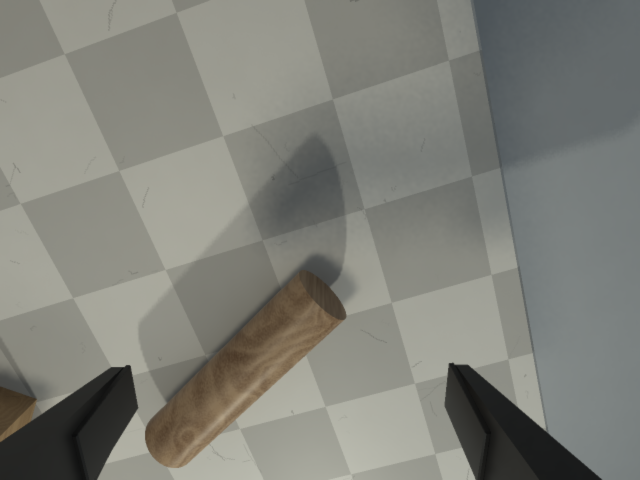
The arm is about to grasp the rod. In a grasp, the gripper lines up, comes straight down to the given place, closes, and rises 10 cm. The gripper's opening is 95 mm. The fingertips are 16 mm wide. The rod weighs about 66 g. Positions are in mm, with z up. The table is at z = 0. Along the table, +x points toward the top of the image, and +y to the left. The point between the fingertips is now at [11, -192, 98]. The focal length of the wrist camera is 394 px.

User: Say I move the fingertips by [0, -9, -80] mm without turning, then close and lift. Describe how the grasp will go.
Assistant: A finger catches its edge, and pushes it aside.

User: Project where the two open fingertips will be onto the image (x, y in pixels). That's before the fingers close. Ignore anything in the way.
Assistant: [225, 280] and [415, 278]

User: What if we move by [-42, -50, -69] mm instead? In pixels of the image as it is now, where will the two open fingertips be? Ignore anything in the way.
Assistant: [306, 367] and [494, 365]

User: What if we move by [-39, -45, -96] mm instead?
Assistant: [300, 333] and [467, 331]

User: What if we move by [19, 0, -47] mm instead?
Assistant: [180, 270] and [415, 268]

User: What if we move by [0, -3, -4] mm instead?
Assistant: [151, 377] and [452, 375]

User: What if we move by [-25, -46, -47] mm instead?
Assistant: [295, 364] and [512, 363]

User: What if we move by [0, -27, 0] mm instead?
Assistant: [223, 386] and [534, 384]
